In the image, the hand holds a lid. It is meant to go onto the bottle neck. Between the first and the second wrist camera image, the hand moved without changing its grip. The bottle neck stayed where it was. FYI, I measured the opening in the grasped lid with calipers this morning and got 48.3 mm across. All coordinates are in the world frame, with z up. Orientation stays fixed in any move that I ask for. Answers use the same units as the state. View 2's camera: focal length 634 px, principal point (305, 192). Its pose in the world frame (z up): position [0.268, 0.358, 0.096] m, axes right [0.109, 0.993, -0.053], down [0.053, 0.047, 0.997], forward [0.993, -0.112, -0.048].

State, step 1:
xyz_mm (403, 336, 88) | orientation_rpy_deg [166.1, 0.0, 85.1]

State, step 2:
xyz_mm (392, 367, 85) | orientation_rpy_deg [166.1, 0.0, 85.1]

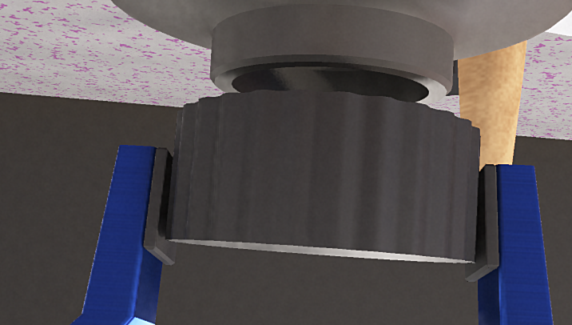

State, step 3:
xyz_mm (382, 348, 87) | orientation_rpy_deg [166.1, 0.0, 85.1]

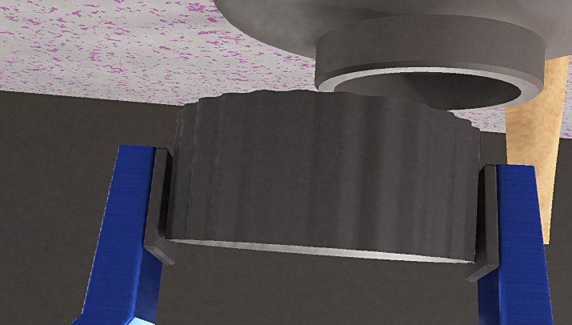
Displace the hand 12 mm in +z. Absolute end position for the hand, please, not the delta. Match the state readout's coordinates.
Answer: (382, 348, 99)
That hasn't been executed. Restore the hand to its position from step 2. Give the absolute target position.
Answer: (392, 367, 85)
